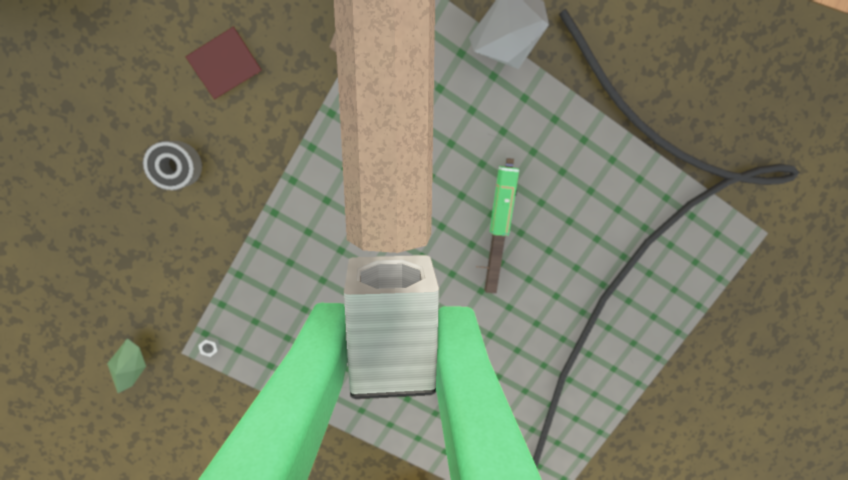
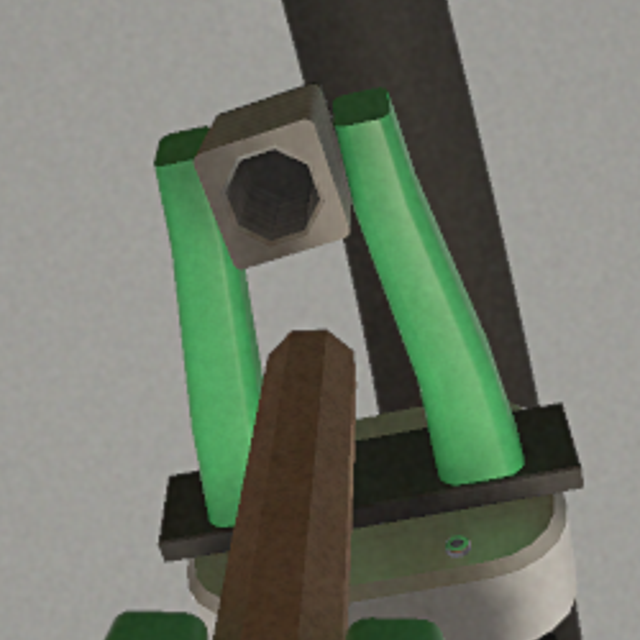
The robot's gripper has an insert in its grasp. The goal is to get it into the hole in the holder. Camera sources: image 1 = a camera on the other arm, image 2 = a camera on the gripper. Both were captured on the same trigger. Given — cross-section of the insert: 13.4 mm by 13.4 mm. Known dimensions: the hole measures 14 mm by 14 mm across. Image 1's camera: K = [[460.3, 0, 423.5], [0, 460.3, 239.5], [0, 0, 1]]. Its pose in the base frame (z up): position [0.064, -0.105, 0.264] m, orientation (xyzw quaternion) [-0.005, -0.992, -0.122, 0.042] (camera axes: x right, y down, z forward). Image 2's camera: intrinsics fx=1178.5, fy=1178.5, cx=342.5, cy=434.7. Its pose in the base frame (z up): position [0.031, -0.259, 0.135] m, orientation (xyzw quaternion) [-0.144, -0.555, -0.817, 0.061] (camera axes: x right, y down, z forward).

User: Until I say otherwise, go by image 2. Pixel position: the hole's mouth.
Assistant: [272, 197]
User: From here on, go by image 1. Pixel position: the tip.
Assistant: [389, 236]
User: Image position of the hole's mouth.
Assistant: [390, 273]
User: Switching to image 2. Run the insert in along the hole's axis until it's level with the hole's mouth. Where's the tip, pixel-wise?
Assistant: [317, 325]
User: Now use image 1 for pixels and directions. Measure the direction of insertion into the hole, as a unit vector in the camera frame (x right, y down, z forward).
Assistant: [-0.01, 0.94, 0.35]
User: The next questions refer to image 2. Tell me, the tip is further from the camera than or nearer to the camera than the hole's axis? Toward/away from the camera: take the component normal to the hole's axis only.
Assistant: Further
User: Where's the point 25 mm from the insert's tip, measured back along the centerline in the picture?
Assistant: [303, 448]
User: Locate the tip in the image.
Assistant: [312, 369]
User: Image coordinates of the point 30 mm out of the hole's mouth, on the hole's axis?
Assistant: [255, 262]
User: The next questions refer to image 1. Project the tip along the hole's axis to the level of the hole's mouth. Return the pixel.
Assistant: [391, 326]
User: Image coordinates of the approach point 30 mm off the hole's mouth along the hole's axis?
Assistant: [388, 141]
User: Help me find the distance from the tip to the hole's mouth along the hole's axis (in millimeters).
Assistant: 17
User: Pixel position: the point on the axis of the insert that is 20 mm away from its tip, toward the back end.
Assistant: [387, 115]
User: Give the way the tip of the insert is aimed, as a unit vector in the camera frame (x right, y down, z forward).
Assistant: [-0.01, 0.94, 0.35]
